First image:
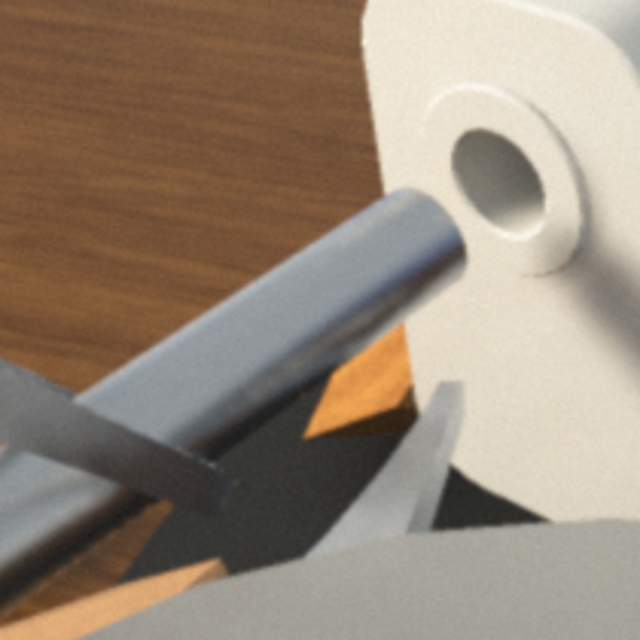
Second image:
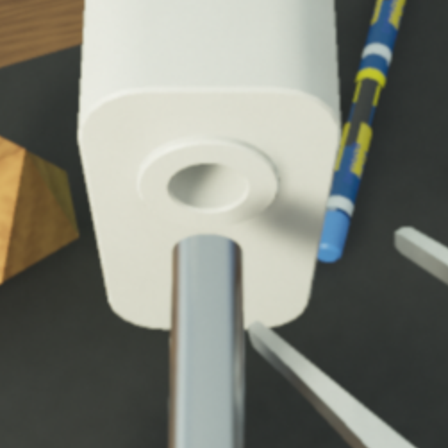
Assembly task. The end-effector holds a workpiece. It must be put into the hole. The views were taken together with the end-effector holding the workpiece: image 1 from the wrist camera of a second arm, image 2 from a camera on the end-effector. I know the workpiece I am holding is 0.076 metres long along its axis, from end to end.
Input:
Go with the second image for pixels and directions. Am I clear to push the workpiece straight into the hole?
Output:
Yes. It's lined up and straight, so push it straight in.
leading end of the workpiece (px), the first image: (425,237)
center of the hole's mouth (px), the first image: (498,185)
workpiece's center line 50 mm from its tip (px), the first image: (53,494)
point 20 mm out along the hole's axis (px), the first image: (380,266)
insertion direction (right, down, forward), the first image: [0.58, -0.53, 0.62]
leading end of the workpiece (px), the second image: (207,253)
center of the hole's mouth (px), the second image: (208,188)
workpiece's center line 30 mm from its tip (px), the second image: (207,418)
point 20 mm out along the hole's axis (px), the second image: (208,291)
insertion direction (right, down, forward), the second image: [0.00, -0.94, 0.33]
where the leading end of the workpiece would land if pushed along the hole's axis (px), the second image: (207,190)
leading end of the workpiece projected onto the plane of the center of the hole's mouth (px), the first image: (497,187)
